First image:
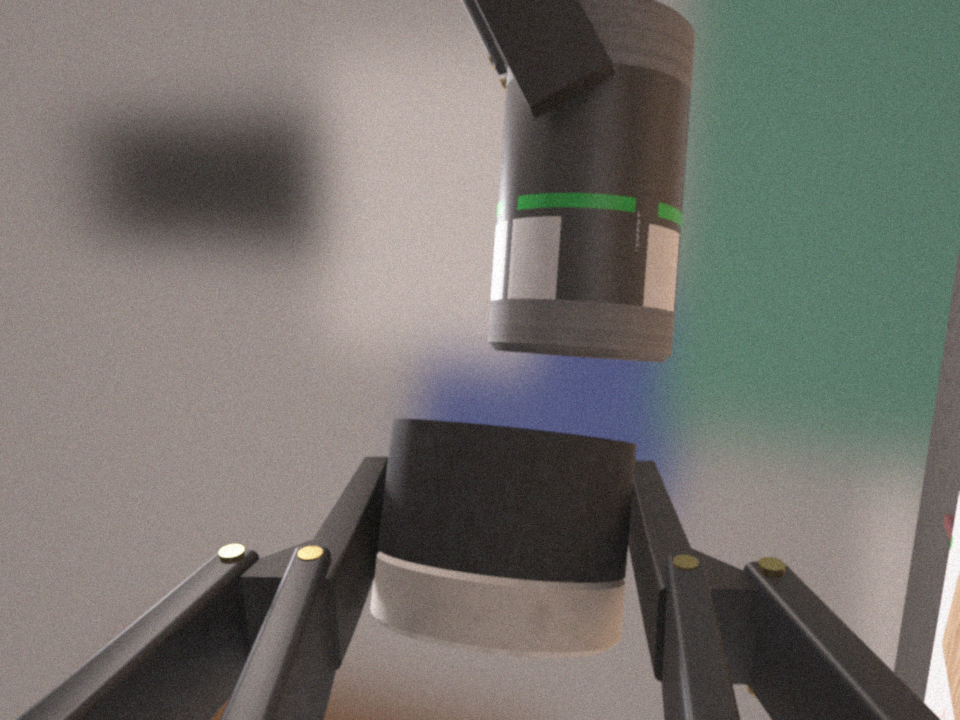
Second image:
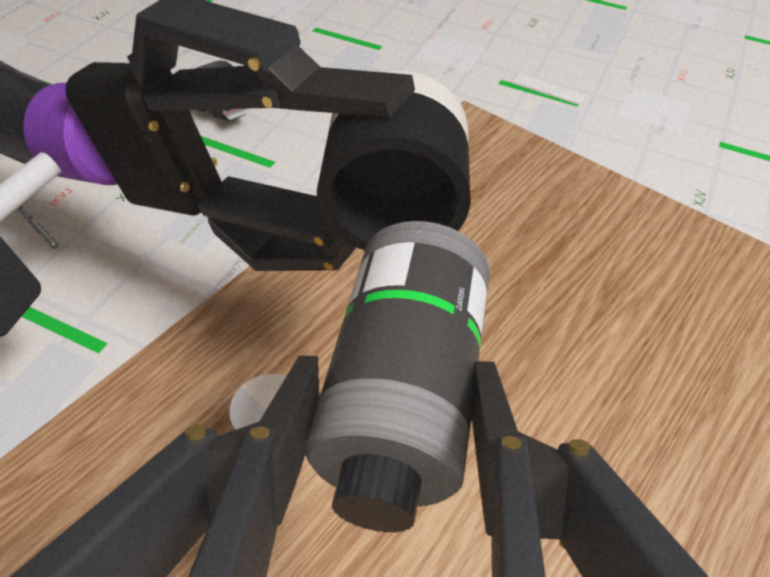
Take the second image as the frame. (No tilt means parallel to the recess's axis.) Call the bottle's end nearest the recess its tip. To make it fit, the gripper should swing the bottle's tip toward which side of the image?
Left

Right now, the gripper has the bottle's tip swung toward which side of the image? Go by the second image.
Right

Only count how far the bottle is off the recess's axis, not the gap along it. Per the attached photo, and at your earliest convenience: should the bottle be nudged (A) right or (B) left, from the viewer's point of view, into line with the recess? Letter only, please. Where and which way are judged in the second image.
B

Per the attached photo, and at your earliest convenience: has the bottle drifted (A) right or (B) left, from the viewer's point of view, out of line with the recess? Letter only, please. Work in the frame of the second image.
A

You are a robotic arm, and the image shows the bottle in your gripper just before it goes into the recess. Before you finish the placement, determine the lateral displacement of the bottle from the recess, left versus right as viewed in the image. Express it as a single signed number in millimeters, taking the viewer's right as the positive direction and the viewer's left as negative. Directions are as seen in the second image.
+13 mm

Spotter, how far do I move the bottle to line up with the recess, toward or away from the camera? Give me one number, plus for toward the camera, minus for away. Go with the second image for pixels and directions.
+11 mm

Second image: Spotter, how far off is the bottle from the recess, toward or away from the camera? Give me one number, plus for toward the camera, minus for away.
-11 mm

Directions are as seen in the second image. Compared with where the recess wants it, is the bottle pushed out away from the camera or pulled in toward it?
Pushed out
